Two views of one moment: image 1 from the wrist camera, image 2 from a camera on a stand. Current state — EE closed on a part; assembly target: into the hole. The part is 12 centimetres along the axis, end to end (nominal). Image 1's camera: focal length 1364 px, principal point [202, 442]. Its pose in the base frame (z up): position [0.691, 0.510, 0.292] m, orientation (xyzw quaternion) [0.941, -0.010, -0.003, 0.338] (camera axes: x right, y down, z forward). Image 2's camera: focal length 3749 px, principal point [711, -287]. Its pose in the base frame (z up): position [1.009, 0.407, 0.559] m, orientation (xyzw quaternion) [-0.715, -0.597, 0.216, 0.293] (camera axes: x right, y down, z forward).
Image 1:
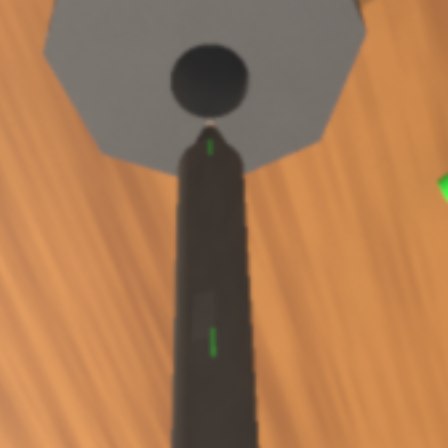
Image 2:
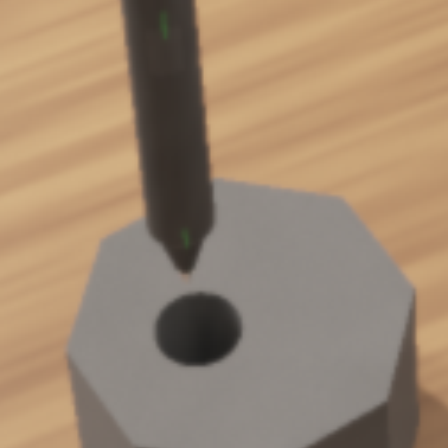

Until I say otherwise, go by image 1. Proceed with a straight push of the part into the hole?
Yes. It's lined up and straight, so slide it straight in.
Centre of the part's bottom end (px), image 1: [210, 122]
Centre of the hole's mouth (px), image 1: [209, 81]
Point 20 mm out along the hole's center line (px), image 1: [210, 137]
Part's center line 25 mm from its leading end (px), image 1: [211, 201]
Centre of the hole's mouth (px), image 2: [198, 329]
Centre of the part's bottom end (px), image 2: [186, 280]
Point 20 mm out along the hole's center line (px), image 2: [190, 253]
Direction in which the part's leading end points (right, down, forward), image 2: [-0.04, 0.68, 0.73]
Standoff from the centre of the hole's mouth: 13.1 mm
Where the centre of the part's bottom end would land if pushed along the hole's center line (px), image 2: [192, 329]
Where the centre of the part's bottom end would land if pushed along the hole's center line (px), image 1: [209, 87]
